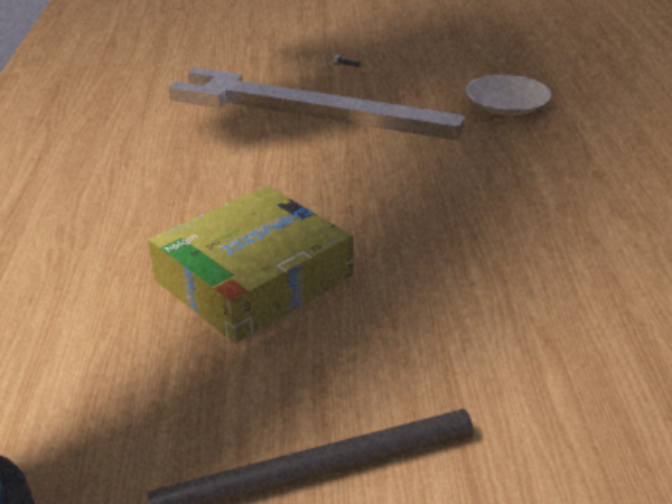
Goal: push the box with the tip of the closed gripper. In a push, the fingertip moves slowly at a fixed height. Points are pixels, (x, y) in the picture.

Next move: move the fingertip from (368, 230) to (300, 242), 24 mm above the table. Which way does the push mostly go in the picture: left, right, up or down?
left

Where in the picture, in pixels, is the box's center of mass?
(252, 258)

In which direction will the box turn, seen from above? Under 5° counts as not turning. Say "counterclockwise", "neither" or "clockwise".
neither
